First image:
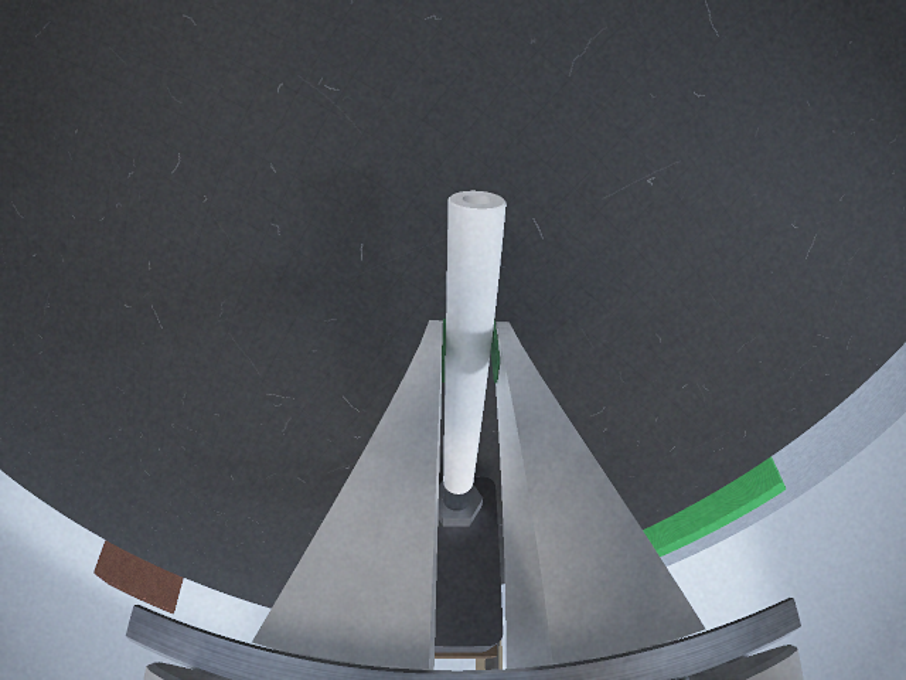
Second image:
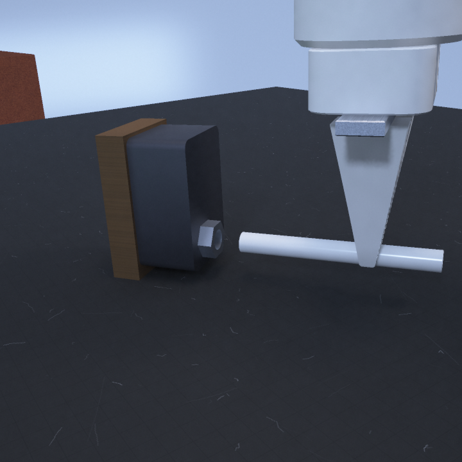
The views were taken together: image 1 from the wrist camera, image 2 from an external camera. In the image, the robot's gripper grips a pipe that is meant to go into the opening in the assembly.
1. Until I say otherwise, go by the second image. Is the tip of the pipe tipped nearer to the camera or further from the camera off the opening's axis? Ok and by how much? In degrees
Further, 0.1 degrees
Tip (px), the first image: (458, 481)
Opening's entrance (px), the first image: (456, 498)
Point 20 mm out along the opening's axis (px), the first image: (458, 472)
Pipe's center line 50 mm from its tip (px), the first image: (465, 387)
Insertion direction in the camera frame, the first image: [-0.01, 0.75, 0.66]
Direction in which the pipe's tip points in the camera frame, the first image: [-0.01, 0.75, 0.66]
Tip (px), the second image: (242, 242)
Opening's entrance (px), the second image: (218, 239)
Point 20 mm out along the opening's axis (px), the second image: (253, 242)
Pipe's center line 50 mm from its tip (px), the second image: (335, 251)
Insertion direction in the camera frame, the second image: [-0.93, -0.08, 0.35]
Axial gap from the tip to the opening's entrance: 14 mm
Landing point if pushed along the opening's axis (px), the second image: (218, 239)
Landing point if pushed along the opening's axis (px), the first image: (456, 498)
